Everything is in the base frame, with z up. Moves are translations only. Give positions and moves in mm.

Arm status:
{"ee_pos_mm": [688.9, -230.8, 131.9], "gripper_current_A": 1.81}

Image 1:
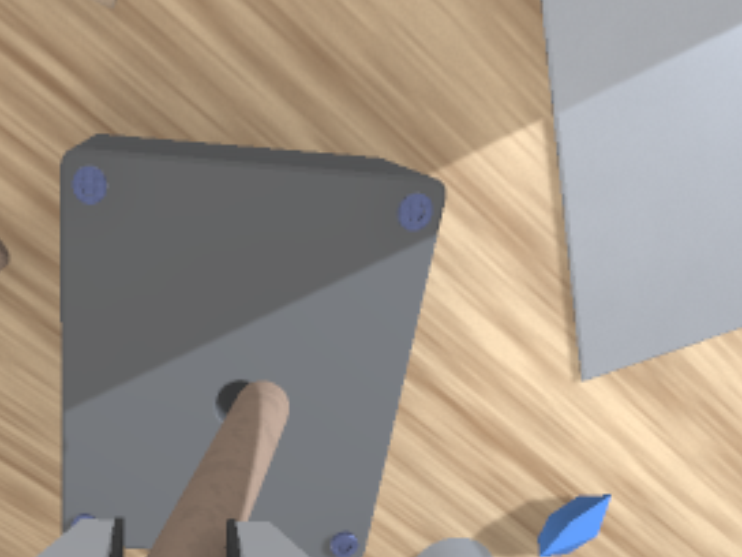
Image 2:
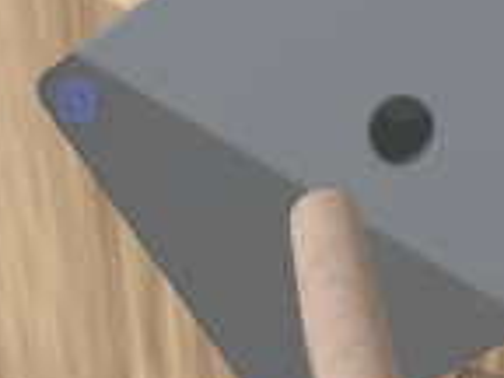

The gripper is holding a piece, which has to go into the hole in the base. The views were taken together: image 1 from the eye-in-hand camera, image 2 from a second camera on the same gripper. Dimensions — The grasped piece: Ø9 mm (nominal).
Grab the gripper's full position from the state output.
[688.9, -230.8, 131.9]
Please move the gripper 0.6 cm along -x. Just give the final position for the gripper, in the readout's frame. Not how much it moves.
[682.9, -230.8, 131.9]
